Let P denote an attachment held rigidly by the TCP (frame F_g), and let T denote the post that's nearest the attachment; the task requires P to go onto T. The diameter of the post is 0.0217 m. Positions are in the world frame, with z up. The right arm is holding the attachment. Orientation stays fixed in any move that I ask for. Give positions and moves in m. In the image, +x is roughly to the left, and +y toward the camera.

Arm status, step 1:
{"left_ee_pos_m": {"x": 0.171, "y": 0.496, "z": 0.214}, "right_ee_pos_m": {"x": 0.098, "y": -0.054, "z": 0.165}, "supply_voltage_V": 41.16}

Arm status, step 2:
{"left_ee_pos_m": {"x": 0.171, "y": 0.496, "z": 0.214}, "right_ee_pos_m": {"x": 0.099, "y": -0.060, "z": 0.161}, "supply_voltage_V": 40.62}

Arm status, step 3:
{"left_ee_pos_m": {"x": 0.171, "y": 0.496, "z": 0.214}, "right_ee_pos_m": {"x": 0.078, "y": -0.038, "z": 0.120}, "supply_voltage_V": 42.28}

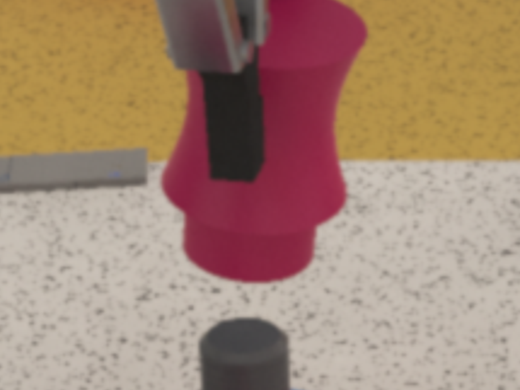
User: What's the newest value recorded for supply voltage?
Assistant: 42.28 V
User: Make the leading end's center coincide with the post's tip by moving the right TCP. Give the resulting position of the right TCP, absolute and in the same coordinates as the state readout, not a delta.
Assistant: {"x": 0.080, "y": -0.039, "z": 0.097}
